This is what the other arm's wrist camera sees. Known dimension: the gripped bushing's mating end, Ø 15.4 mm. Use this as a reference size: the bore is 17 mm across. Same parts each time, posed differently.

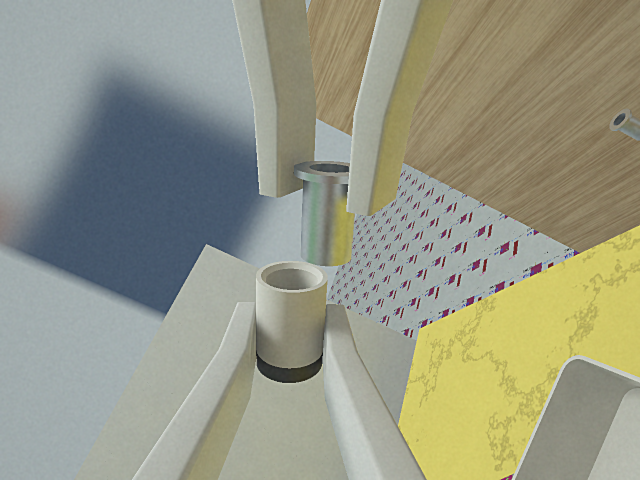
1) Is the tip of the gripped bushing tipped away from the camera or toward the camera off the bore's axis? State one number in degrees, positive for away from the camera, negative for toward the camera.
0
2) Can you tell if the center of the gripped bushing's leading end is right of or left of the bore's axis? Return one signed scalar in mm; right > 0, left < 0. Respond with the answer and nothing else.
10.3
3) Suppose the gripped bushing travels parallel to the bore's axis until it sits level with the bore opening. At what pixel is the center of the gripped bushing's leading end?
x=324, y=286

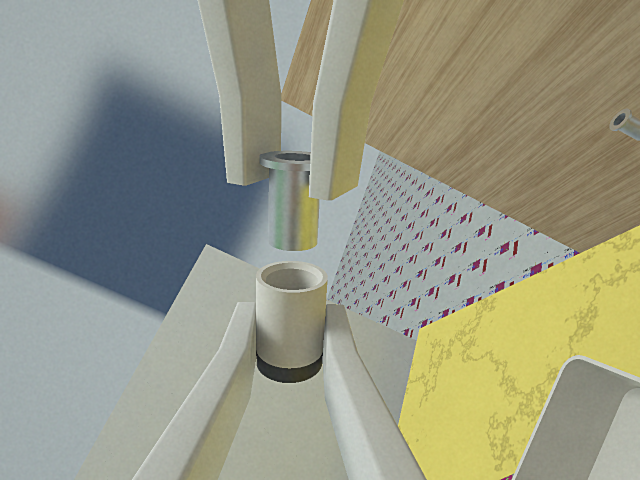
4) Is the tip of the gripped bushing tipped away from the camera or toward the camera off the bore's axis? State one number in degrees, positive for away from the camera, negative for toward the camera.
0
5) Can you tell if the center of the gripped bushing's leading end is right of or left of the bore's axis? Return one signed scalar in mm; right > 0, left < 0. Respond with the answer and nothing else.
0.0
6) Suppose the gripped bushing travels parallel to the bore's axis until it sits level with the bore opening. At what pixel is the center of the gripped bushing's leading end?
x=292, y=275
